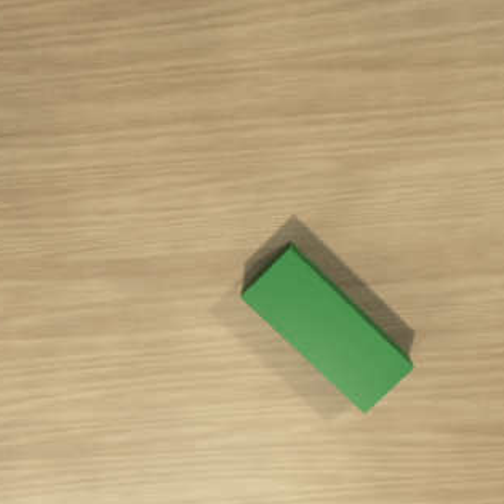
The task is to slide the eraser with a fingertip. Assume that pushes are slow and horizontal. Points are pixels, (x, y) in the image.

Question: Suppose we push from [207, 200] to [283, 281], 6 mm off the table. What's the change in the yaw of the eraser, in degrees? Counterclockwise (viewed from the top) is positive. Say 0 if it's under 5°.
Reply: 0
